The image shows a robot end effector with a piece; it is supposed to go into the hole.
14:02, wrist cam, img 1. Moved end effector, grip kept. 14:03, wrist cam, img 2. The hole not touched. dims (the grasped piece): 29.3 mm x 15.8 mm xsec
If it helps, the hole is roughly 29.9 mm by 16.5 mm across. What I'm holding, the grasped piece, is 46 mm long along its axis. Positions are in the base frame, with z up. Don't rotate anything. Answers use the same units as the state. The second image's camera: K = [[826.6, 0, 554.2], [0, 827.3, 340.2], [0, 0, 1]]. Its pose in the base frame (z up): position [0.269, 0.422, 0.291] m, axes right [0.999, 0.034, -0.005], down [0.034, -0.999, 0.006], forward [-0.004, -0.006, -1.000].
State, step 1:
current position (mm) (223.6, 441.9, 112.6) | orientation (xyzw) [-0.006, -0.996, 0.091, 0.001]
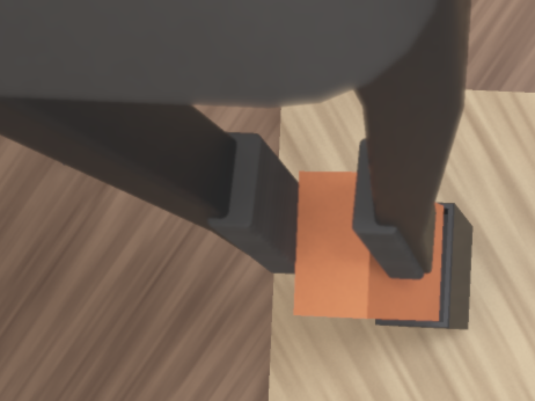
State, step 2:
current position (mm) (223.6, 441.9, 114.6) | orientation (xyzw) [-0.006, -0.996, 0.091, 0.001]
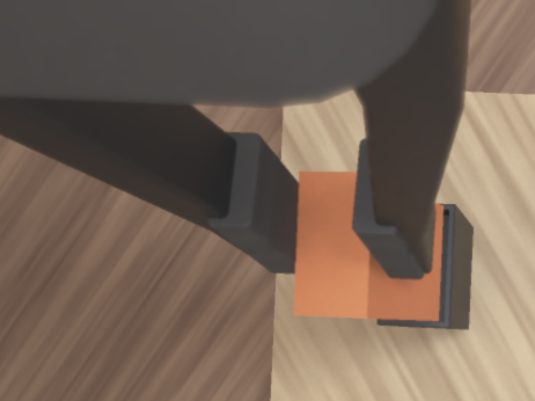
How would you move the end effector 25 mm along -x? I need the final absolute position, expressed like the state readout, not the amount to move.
(198.6, 441.9, 114.6)
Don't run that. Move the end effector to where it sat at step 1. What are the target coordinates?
(223.6, 441.9, 112.6)
